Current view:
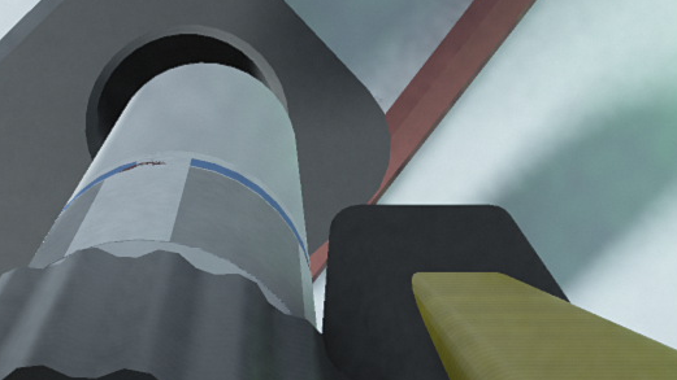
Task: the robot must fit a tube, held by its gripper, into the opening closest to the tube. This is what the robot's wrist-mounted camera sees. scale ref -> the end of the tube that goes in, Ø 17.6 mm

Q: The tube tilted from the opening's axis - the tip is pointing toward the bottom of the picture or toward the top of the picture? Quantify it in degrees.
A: 0°
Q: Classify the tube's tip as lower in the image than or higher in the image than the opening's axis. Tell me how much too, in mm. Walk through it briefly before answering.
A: Tip at [205, 150], opening at [187, 125]
Gap along the axis ≈ 9.9 mm
Pushed straight in, it lands at [198, 128]
Its miss has a component of 3.2 px toward the bottom of the picture
Scale that way ≈ 9.19 px/mm
Offset = 3.2 / 9.19 = 0.3 mm
=> lower, 0.3 mm
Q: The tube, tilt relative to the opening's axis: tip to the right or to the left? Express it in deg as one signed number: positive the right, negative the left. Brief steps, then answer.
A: Tip at [205, 150]
50 mm back along its center line: [158, 356]
If it were straight, that would be at [273, 360]
The difference has a component of 114.1 px to the left
At about 18.02 px/mm, that's 114.1 / 18.02 = 6.3 mm
Its tail end leans asin(6.3 / 50) = 7° that way, so its tip points to the right
=> 7
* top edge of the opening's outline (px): [188, 35]
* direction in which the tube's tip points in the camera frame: [0.12, -0.20, 0.97]
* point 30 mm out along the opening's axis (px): [209, 204]
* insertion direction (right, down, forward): [0.00, -0.20, 0.98]
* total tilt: 7°
